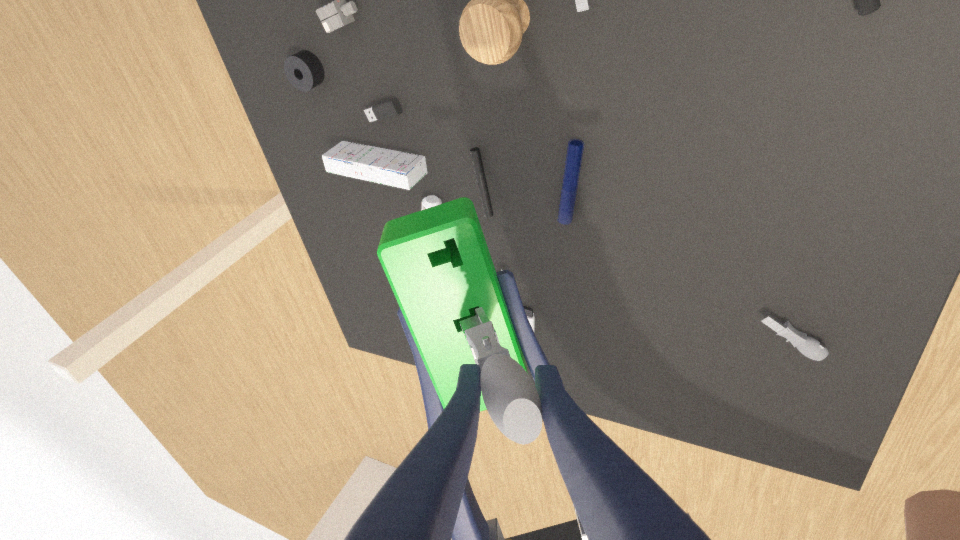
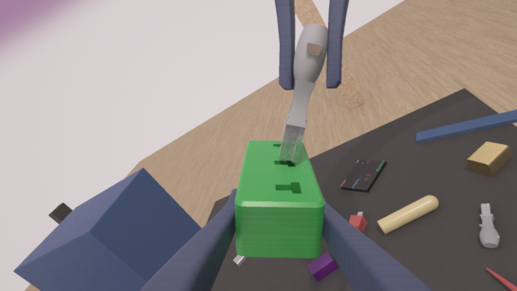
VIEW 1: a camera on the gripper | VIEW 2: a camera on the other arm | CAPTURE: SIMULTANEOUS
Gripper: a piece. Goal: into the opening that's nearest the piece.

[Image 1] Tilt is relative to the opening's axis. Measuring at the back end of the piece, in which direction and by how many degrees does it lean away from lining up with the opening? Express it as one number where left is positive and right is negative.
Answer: -8.8°
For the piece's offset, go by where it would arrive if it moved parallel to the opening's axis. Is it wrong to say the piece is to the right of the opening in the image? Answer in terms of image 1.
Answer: No
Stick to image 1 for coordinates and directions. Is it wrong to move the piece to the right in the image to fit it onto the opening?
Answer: Yes
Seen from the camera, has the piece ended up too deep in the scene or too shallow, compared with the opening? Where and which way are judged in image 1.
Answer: Too shallow
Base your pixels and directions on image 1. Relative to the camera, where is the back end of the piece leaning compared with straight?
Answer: Toward the camera
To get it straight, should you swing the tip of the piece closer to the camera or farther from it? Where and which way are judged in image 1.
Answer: closer
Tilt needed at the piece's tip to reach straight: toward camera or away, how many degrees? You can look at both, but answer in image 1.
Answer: Toward, 6.2°
